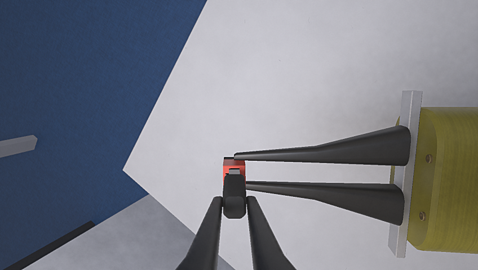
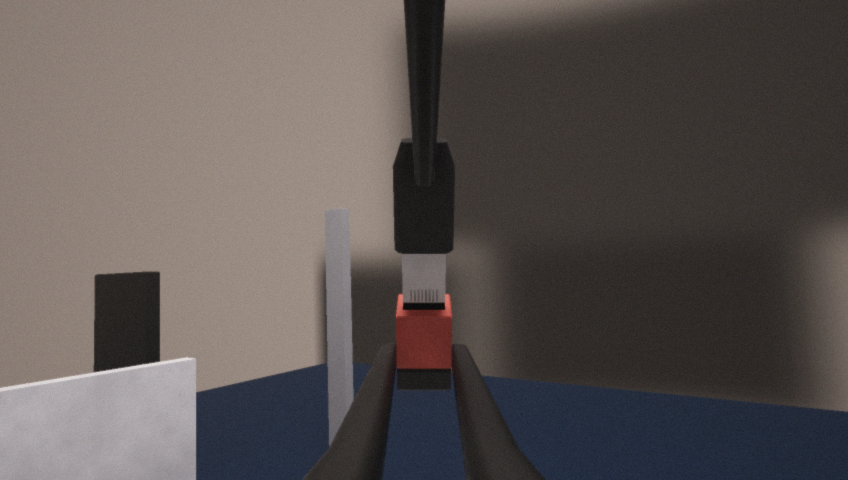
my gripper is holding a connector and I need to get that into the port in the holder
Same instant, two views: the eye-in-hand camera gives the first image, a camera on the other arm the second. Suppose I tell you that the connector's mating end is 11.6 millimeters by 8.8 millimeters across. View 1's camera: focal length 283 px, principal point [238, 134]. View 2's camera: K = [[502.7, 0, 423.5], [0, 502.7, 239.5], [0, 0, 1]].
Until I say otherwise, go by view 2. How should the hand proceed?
It's lined up and straight, so push it straight in.
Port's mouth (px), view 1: [234, 177]
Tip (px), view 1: [234, 178]
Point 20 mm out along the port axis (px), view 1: [234, 188]
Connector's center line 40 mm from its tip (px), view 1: [234, 204]
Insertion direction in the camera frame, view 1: [-0.02, -0.17, 0.98]
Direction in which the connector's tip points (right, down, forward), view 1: [-0.02, -0.17, 0.98]
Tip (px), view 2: [424, 297]
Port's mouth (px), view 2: [423, 304]
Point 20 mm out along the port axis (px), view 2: [423, 236]
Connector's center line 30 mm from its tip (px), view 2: [423, 192]
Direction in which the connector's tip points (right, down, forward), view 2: [0.00, 0.95, 0.32]
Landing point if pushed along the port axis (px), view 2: [424, 304]
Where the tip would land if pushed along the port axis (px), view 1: [234, 177]
